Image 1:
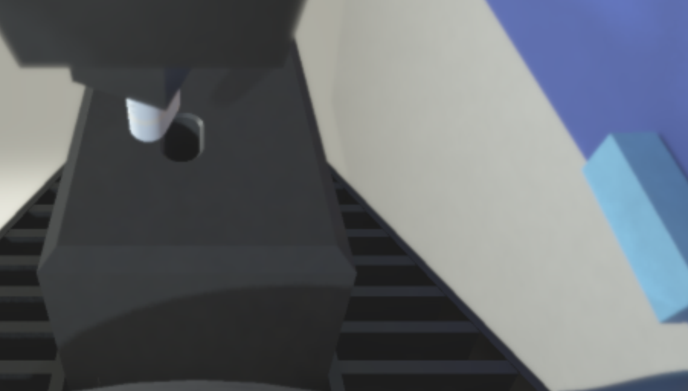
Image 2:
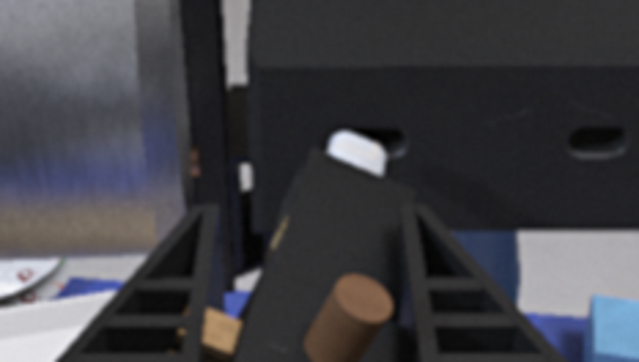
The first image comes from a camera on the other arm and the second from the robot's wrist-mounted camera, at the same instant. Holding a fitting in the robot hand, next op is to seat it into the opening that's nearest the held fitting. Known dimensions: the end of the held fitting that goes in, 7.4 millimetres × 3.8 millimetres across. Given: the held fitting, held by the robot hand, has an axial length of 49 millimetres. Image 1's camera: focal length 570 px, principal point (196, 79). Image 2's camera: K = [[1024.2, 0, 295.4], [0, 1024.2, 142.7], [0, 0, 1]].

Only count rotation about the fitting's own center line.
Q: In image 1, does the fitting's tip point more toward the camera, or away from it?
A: Away
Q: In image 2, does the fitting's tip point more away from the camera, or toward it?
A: Away
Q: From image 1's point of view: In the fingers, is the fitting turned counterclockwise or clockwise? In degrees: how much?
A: Clockwise, 22°
